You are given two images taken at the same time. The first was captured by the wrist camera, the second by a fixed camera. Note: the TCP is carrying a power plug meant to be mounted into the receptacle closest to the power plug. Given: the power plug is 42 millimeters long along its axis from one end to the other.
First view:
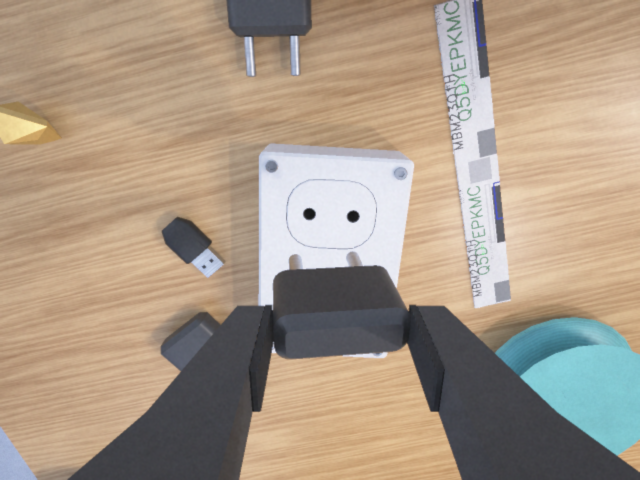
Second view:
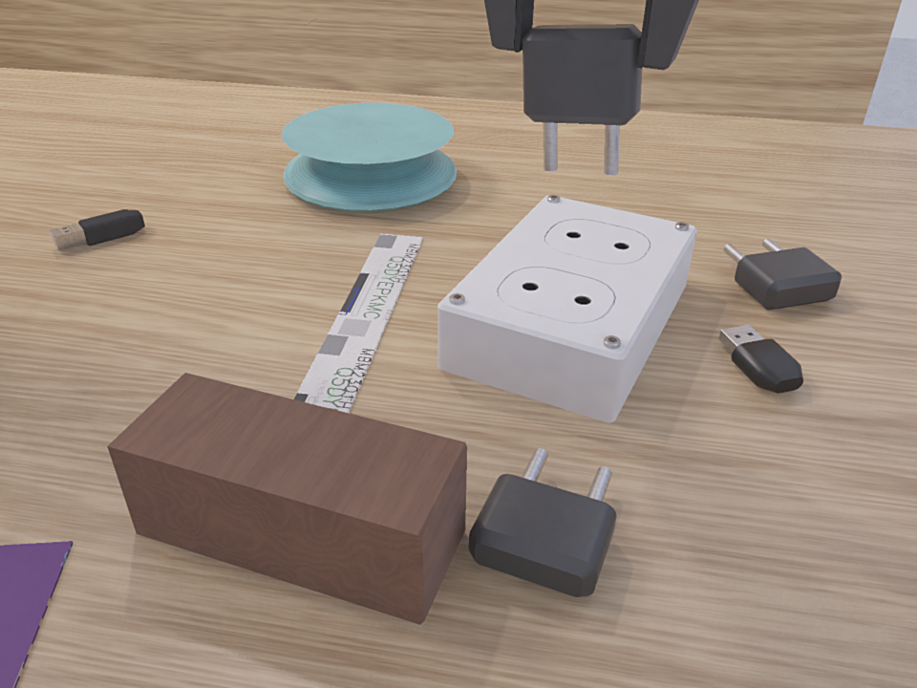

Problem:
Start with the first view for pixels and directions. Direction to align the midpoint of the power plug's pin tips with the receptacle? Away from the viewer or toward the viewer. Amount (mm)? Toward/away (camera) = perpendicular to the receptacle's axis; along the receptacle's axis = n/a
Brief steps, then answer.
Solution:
The first view: tip at (323, 257), receptacle at (331, 215)
The second view: tip at (580, 172), receptacle at (556, 293)
Let g be the gap along the axis, d the offset away from the first view's camera, and s the offset to the right in the first view
s ≈ -3.7 mm
In the first view it looks 13.7 mm out along the axis: 0.3 g + 0.95 d + 0.03 s = 13.7
In the second view it looks 37.4 mm out along the axis: 0.86 g + 0.51 d + 0.1 s = 37.4
Solving: g = 43.4 mm, d = 0.8 mm
Answer: toward, 0.8 mm
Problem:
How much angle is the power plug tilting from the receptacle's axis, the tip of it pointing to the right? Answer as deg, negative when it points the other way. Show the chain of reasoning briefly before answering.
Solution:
Tip at (323, 257)
30 mm back along its center line: (337, 311)
If it were straight, that would be at (324, 303)
The difference has a component of 12.2 px to the right
At about 3.82 px/mm, that's 12.2 / 3.82 = 3.2 mm
Its back end leans asin(3.2 / 30) = 6° that way, so its tip points to the left
Answer: -6
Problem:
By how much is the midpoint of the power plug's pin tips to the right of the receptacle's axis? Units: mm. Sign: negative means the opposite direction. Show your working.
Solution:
Tip at (323, 257), receptacle at (331, 215)
Gap along the axis ≈ 43.9 mm
Pushed straight in, it lands at (322, 217)
Its miss has a component of 8.5 px to the left
Scale that way ≈ 2.31 px/mm
Offset = 8.5 / 2.31 = 3.7 mm
Answer: -3.7
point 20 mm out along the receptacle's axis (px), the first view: (332, 231)
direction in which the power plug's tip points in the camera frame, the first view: [-0.11, -0.43, 0.89]
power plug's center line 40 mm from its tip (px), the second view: (582, 33)
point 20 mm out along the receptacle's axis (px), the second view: (561, 240)
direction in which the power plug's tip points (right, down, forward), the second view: [0.06, 0.88, 0.47]
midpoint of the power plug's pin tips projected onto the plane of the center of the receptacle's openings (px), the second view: (567, 294)
